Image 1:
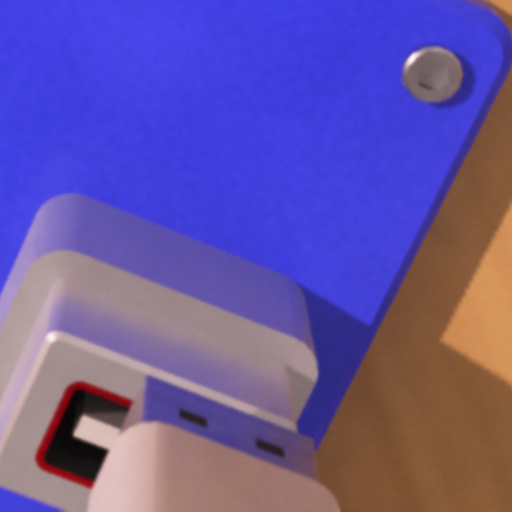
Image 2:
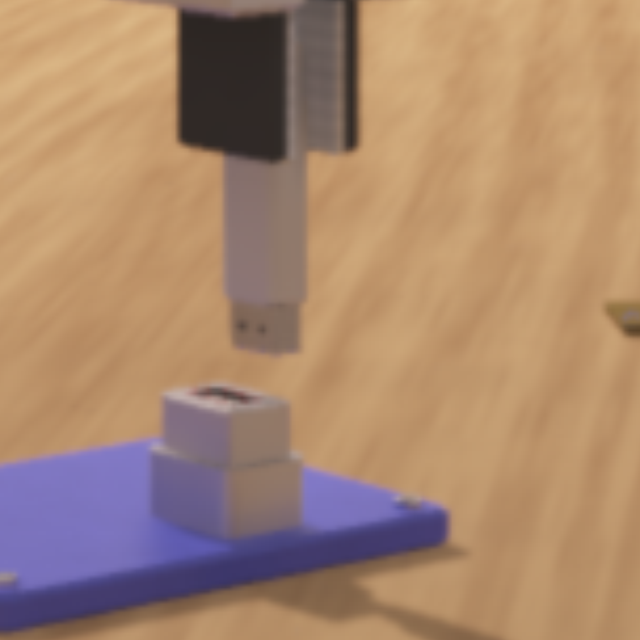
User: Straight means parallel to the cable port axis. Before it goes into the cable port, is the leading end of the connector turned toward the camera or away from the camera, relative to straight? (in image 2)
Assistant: toward
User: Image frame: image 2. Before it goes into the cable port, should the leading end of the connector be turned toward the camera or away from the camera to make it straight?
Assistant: away
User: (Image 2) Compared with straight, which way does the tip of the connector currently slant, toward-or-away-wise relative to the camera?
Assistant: Toward the camera
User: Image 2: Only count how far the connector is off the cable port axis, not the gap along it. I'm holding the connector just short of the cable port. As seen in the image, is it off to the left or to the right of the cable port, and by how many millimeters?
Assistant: To the right, 6 mm
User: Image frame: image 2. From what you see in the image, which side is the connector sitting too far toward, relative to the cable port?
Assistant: The right
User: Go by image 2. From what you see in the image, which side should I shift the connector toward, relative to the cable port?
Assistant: The left
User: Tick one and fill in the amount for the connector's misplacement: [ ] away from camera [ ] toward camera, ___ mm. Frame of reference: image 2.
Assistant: Away from camera, 2 mm
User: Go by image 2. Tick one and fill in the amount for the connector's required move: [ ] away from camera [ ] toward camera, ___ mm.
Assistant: Toward camera, 2 mm
